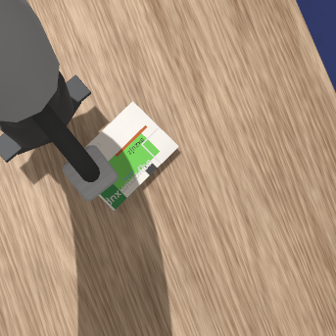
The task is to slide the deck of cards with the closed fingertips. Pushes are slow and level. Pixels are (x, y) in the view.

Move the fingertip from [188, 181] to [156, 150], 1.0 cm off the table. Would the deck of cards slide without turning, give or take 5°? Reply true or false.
false
